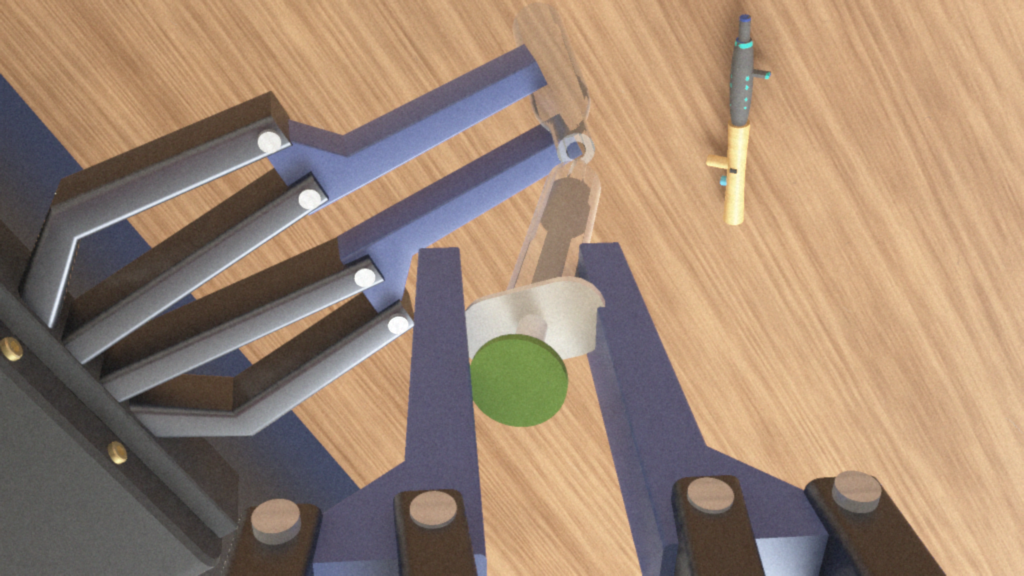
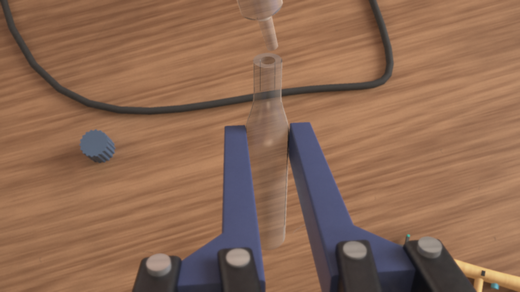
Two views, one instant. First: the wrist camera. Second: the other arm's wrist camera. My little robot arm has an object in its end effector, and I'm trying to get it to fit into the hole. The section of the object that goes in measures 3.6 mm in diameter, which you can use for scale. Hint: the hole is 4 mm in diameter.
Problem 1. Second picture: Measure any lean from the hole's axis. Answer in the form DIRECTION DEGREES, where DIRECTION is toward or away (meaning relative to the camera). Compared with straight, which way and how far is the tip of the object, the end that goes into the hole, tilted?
away 10
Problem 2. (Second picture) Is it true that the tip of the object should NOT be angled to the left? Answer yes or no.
no
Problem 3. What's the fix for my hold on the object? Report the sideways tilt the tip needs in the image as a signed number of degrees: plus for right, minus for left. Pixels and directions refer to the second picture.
-13°
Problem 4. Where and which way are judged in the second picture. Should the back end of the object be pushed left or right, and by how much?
Right, 13°
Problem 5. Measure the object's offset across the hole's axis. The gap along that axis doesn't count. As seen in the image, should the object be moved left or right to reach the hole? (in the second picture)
Left
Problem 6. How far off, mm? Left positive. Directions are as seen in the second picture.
-1.2 mm
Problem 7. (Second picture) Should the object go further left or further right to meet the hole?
left
